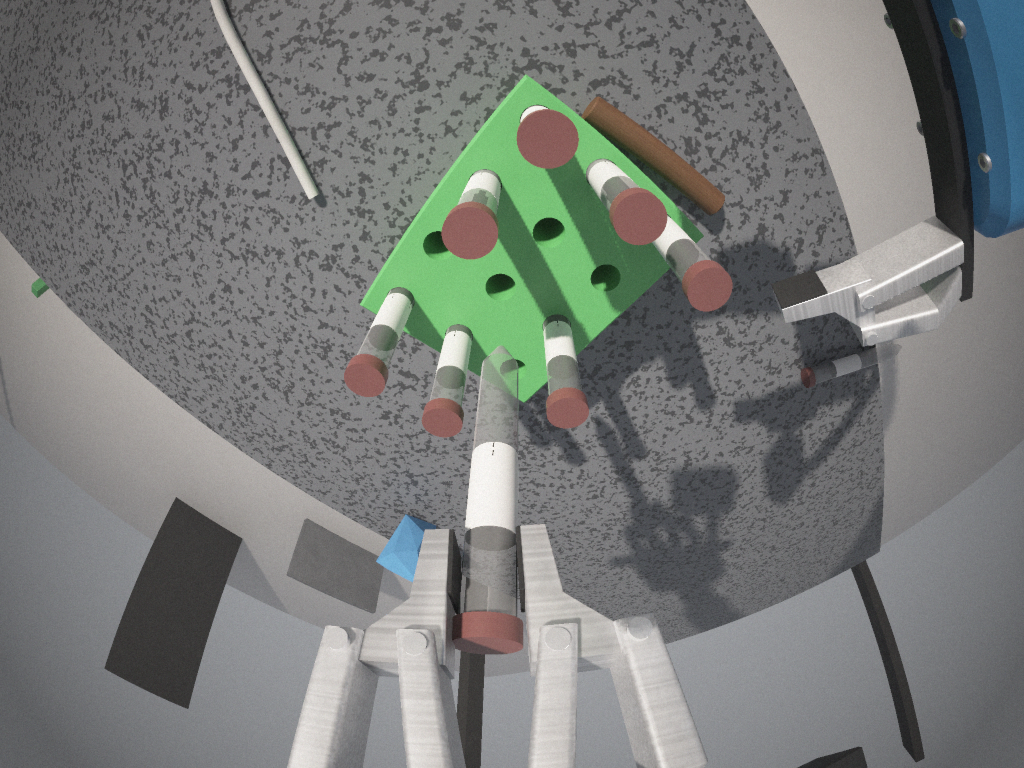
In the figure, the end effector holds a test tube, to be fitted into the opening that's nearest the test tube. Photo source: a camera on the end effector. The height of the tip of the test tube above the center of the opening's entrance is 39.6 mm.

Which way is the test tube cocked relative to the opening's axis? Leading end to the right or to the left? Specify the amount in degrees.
0 degrees

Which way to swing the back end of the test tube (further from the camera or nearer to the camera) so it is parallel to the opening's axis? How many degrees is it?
0 degrees

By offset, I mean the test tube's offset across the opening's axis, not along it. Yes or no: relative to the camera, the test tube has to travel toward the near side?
Yes

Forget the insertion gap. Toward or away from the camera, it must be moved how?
Toward the camera

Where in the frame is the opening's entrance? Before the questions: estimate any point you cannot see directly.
[500, 287]

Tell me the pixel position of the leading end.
[501, 348]

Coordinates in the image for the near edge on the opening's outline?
[501, 273]

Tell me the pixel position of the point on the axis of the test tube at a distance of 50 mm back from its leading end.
[495, 451]

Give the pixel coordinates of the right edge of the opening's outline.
[515, 288]

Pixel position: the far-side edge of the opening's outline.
[499, 300]

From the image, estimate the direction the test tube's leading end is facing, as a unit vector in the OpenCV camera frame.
[0.01, -0.64, 0.77]

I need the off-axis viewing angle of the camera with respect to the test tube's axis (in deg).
35 degrees

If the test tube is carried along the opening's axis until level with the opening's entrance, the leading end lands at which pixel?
[504, 298]

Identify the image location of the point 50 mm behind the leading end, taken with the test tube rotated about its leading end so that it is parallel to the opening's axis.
[495, 451]
